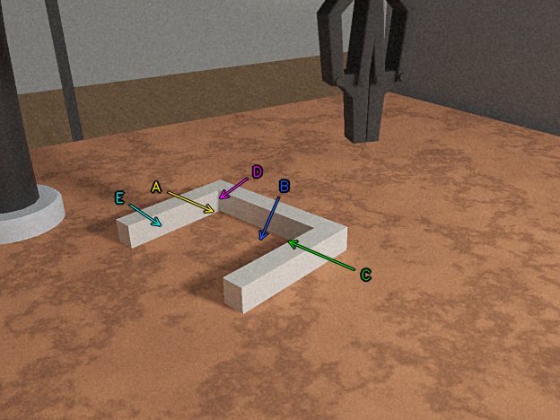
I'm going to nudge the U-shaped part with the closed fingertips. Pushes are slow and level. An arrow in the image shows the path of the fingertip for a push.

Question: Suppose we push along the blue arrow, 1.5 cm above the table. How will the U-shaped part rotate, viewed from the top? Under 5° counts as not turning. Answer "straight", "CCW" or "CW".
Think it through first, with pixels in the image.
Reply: The push goes from (278, 197) to (260, 239).
In the image, it goes mostly down.
The center of mass is at (243, 227).
The push's line passes right of the center of mass.
Pushing down, right of the center of mass, turns it clockwise.
Answer: CW
